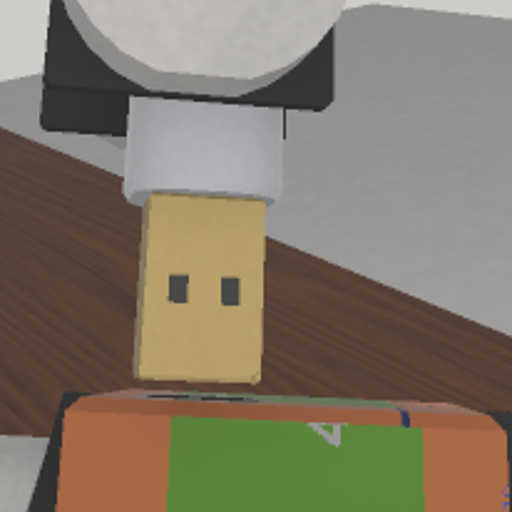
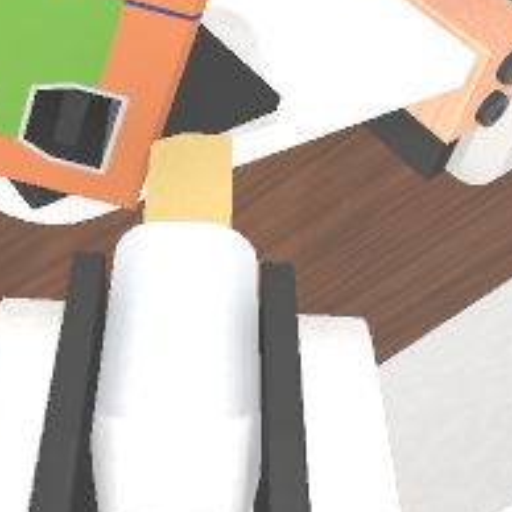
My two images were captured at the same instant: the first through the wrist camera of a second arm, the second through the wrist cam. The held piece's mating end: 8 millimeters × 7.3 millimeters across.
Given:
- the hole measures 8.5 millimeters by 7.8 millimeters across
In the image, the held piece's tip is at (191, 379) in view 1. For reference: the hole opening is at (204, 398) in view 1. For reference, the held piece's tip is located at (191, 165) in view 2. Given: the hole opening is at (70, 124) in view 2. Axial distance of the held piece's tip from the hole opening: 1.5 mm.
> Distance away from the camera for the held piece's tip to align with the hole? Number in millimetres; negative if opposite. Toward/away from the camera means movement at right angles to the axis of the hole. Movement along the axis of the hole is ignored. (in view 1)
11.6
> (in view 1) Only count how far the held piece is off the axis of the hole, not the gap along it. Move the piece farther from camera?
Yes
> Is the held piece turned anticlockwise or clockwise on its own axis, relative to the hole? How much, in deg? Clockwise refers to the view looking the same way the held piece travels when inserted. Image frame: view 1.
15.0 degrees anticlockwise
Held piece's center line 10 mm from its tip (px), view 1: (198, 230)
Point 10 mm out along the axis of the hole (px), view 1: (210, 266)
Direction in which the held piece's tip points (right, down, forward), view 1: [-0.04, 0.94, -0.34]
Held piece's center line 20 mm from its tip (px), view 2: (181, 350)
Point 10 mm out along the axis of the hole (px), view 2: (54, 202)
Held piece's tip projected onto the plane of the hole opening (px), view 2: (191, 154)
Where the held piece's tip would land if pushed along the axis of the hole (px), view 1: (190, 404)
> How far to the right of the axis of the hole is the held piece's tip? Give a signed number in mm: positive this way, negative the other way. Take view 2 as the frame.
11.6
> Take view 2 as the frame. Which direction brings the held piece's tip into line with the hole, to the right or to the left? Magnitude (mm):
11.6 mm left
